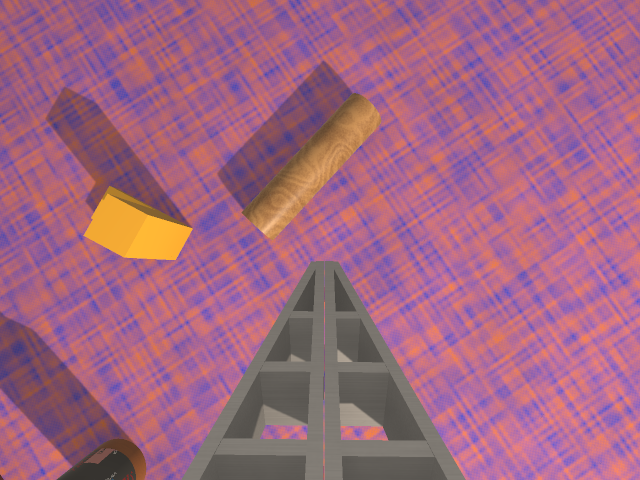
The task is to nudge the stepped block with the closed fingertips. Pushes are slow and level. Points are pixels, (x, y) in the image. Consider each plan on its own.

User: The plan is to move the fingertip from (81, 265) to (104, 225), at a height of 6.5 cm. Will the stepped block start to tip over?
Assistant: Yes.

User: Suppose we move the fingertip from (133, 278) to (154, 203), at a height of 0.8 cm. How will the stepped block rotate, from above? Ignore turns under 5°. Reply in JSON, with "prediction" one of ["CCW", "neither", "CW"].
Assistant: {"prediction": "CW"}

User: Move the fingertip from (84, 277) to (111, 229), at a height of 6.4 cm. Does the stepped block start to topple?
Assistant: Yes
